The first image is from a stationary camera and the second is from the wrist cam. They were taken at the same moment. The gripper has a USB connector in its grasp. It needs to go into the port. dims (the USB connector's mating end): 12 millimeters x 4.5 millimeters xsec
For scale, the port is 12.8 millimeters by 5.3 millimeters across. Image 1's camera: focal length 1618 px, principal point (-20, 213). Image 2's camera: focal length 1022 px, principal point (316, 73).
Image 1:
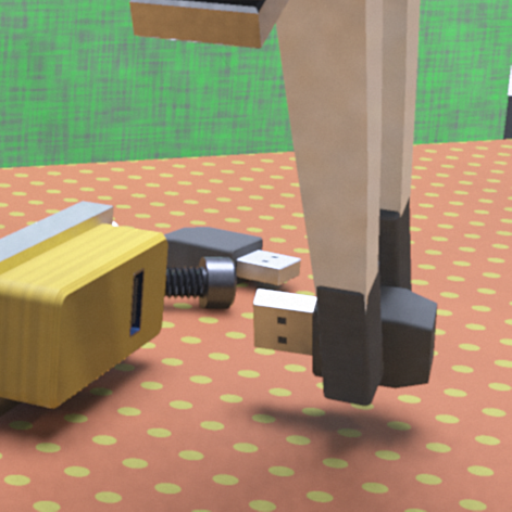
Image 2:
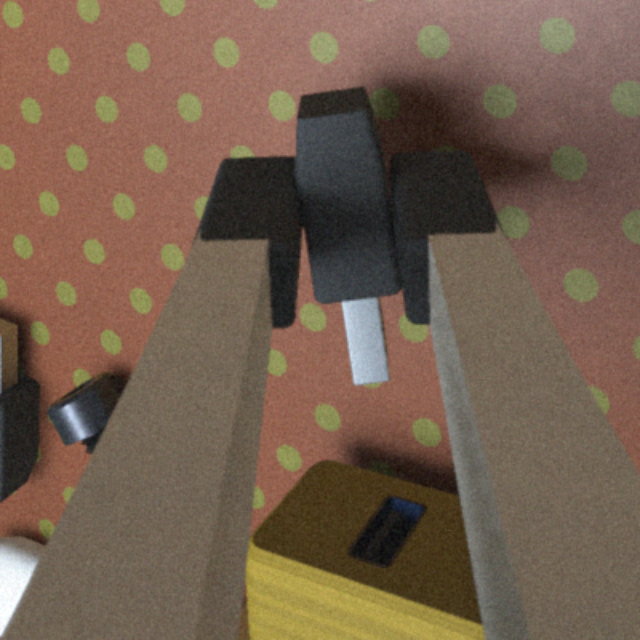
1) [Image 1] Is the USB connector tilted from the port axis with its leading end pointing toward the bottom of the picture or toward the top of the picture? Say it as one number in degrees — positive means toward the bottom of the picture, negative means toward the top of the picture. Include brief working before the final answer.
Leading end at (255, 318)
30 mm back along its center line: (411, 340)
If it were straight, that would be at (407, 345)
The difference has a component of 5.8 px toward the top of the picture
At about 5.25 px/mm, that's 5.8 / 5.25 = 1.1 mm
Its back end leans asin(1.1 / 30) = 2° that way, so its leading end points toward the bottom of the picture
Answer: +2
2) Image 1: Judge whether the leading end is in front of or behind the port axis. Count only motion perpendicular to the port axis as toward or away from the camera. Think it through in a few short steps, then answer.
Image 1: leading end at (255, 318), port at (136, 302)
Image 2: leading end at (370, 361), port at (388, 529)
Let g be the gap along the axis, d the offset away from image 1's camera, and s the offset downward in image 1
s ≈ -1.1 mm
In image 1 it looks 23.5 mm out along the axis: 0.94 g + 0.35 d = 23.5
In image 2 it looks -1.7 mm across the axis (right is positive): -0.73 d + 0.68 s = -1.7
Solving: g = 24.5 mm, d = 1.3 mm
Answer: Behind
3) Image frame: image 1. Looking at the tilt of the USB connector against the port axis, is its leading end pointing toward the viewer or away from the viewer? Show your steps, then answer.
Leading end at (255, 318)
30 mm back along its center line: (411, 340)
If it were straight, that would be at (407, 345)
The difference has a component of 3.6 px away from the viewer
At about 1.03 px/mm, that's 3.6 / 1.03 = 3.5 mm
Its back end leans asin(3.5 / 30) = 7° that way, so its leading end points toward the viewer
Answer: Toward
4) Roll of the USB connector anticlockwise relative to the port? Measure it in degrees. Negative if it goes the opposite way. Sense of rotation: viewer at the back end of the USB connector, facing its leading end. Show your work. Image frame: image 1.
Across its leading end, its midline runs from (255, 296) to (256, 340)
Matched to the port, that would run from (258, 289) to (253, 347)
So it's rolled about 27° anticlockwise
Answer: +27
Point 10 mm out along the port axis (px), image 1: (183, 311)
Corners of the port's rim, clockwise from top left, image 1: (133, 275), (143, 269), (139, 329), (130, 336)
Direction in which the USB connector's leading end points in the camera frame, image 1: [-0.94, -0.12, 0.33]
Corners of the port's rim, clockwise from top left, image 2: (389, 496), (425, 507), (386, 566), (348, 554)
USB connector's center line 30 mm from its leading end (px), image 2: (337, 134)
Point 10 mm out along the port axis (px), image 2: (386, 463)
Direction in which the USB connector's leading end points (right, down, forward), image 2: [0.15, 0.97, 0.17]
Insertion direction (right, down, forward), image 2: [0.04, 0.97, 0.23]
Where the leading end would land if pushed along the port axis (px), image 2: (375, 529)
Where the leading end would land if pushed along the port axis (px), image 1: (140, 297)
